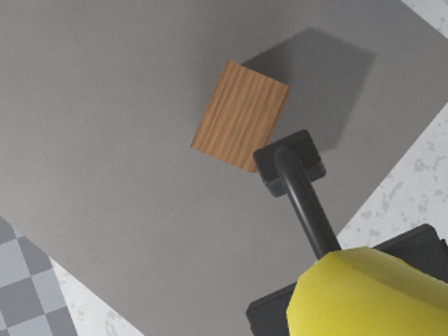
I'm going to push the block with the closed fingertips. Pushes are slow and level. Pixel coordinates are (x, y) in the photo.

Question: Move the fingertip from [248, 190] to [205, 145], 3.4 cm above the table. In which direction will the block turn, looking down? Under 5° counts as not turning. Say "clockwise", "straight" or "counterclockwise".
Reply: clockwise
